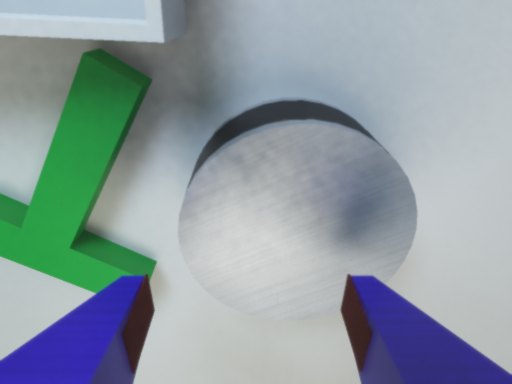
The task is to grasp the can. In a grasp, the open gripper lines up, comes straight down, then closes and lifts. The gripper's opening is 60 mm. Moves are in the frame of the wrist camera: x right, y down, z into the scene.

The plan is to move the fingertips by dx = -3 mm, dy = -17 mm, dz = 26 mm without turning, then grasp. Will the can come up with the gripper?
No.

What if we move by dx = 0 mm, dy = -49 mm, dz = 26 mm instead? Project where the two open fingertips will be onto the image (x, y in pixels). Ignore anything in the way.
(172, 147) and (326, 148)
